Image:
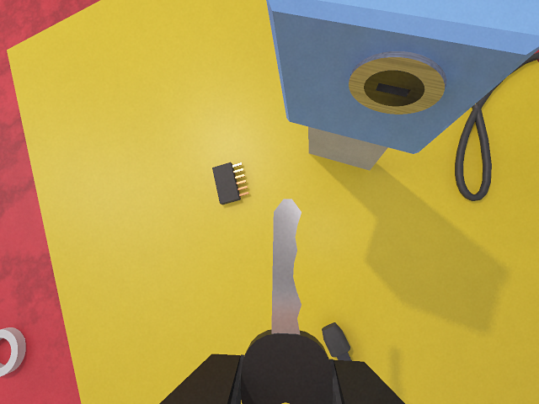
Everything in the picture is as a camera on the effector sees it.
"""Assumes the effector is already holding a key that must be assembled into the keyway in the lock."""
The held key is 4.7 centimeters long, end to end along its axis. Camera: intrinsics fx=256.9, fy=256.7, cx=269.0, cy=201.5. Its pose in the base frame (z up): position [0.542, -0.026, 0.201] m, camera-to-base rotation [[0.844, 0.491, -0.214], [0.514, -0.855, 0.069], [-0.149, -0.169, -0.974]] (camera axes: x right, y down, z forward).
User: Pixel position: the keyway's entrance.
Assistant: (392, 89)

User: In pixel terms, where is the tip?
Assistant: (287, 199)

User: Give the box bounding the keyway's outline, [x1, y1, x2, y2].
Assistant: [375, 82, 411, 96]

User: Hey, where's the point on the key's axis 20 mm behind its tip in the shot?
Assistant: (287, 289)

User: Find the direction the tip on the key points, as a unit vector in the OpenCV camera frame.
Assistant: [0.02, -0.99, 0.16]

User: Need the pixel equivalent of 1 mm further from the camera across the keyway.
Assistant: 3.1

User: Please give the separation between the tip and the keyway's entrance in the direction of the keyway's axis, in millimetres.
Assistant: 30

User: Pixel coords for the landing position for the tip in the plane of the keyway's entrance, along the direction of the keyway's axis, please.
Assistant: (327, 86)

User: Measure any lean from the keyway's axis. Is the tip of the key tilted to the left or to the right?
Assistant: The tip is tilted to the left.

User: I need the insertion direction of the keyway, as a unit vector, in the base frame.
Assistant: [-0.20, 0.98, 0.00]

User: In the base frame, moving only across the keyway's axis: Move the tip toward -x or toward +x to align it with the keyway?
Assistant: +x

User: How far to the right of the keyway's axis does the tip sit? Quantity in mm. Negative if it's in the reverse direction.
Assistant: -14

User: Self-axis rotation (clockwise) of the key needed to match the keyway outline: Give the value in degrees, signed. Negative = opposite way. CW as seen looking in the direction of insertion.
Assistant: -5

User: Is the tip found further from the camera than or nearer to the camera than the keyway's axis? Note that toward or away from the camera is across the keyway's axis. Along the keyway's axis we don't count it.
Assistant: further
